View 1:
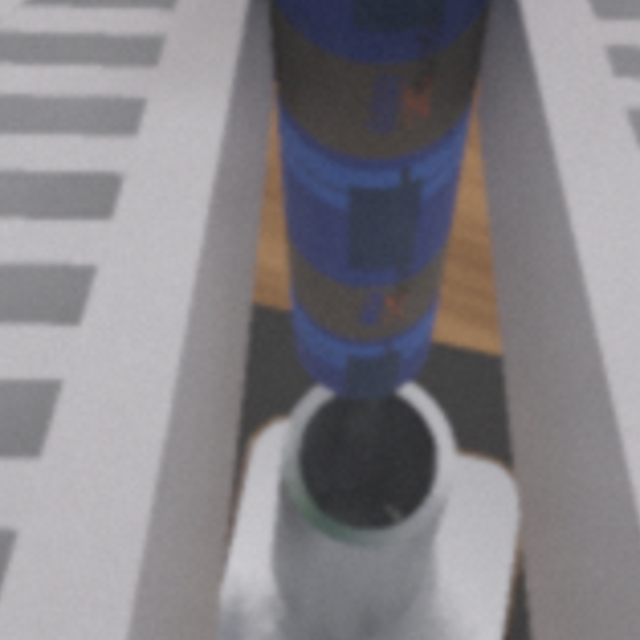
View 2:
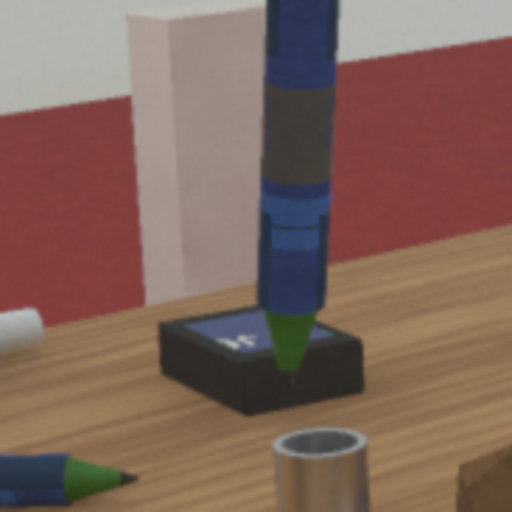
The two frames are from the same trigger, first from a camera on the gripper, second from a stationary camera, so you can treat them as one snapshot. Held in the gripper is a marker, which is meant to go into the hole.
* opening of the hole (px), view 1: (368, 457)
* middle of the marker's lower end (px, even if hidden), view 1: (360, 366)
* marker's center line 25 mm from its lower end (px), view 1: (363, 309)
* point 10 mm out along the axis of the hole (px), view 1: (374, 425)
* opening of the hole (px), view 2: (320, 442)
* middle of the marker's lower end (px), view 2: (287, 387)
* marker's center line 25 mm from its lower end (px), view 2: (292, 265)
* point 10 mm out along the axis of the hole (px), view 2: (317, 392)
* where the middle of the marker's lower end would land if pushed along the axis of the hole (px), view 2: (290, 441)
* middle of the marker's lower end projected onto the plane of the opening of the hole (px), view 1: (354, 401)
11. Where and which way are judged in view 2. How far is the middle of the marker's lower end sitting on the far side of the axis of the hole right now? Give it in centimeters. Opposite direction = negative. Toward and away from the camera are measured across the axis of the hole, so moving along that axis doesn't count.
0.19
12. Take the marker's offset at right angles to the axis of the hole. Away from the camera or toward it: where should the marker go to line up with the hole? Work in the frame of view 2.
Toward it
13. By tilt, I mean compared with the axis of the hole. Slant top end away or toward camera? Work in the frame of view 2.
away
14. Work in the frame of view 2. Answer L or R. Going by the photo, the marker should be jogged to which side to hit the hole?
R
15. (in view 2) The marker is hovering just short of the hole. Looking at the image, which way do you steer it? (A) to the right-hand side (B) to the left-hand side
A
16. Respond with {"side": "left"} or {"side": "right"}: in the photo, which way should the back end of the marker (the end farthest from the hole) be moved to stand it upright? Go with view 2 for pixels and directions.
{"side": "left"}
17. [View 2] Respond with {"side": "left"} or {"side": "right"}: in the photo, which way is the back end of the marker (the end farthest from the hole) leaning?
{"side": "right"}
